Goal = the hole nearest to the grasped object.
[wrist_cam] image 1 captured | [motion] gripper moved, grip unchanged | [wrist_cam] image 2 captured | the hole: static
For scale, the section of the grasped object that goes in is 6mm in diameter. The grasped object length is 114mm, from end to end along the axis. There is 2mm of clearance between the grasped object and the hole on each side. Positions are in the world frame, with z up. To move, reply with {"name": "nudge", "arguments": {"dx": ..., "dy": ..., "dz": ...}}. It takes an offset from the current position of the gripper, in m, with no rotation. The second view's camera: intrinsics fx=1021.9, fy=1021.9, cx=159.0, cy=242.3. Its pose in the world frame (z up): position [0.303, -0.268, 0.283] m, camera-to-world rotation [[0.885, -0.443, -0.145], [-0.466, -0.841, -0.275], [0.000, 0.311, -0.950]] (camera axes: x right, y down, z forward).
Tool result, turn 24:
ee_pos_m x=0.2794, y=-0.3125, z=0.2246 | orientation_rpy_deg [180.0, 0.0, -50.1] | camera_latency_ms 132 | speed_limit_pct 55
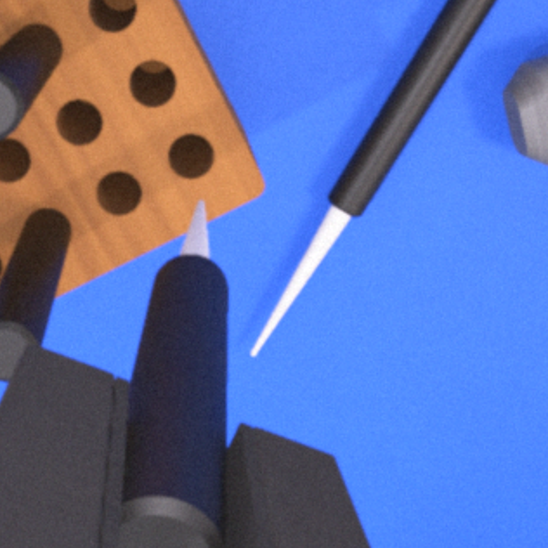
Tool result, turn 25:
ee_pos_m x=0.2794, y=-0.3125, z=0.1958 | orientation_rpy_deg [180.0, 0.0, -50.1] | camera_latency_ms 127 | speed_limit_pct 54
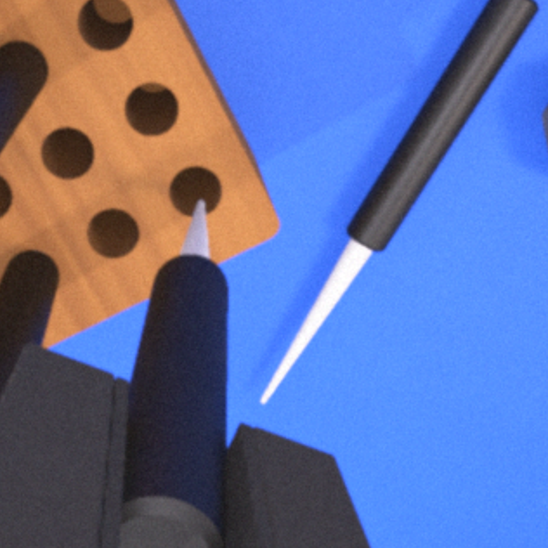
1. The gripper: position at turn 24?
x=0.2794, y=-0.3125, z=0.2246
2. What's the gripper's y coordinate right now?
-0.3125 m
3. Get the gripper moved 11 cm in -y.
{"name": "nudge", "arguments": {"dx": 0.0000, "dy": -0.1100, "dz": 0.0000}}
